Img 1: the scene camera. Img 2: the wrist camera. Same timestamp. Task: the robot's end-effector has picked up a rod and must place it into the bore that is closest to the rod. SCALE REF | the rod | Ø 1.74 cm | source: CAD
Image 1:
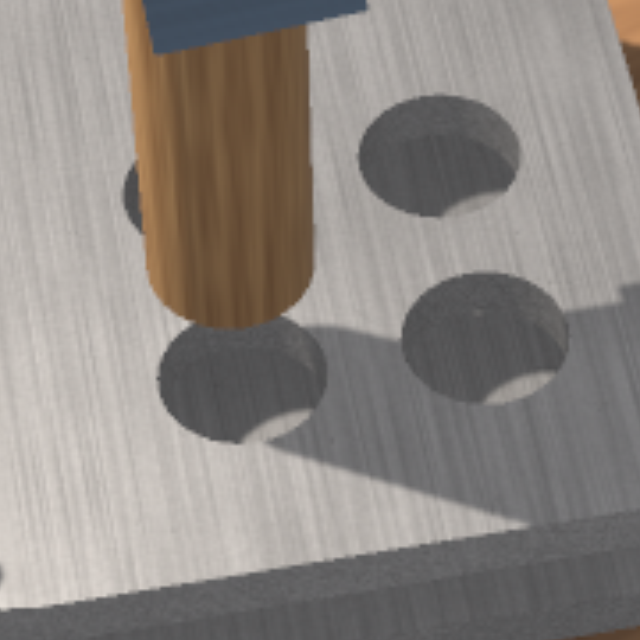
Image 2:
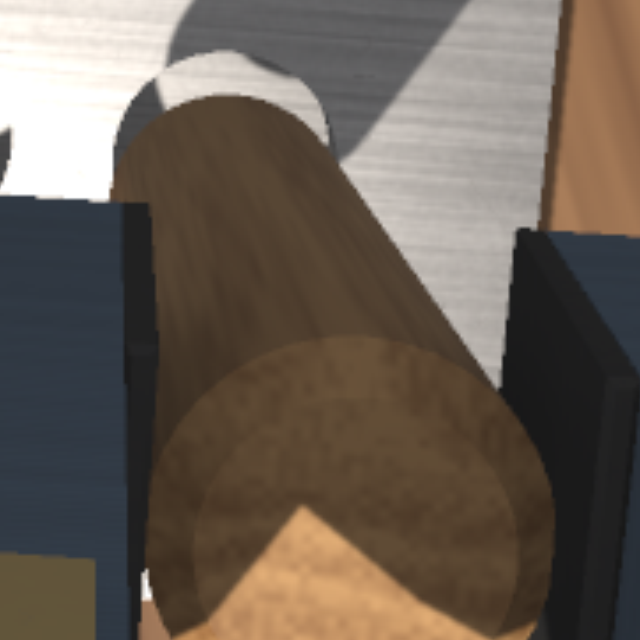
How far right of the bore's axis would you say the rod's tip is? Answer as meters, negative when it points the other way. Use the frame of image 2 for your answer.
-0.0009
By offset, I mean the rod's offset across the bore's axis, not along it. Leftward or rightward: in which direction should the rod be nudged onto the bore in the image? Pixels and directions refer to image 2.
Rightward
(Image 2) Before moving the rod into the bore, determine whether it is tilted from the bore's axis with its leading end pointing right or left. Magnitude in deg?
left, 1.1°
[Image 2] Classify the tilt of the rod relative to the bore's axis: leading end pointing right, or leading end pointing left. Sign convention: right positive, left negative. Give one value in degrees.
-1.1
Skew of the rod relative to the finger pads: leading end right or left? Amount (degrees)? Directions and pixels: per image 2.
left, 1.0°
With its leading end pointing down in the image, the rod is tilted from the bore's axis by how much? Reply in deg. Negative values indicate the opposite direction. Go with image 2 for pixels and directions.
1.2
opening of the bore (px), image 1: (242, 375)
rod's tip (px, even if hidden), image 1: (231, 274)
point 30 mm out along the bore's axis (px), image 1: (224, 191)
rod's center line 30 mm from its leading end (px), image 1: (219, 79)
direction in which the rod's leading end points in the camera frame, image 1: [-0.03, 0.56, 0.83]
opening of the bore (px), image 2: (224, 163)
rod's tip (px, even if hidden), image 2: (224, 206)
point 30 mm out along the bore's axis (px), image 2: (249, 253)
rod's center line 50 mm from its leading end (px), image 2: (298, 404)
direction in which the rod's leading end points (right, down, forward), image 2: [0.04, -0.09, 0.99]
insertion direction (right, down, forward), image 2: [0.06, -0.11, 0.99]
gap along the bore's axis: 0.0158 m
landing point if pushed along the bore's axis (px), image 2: (213, 163)
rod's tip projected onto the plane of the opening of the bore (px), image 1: (240, 369)
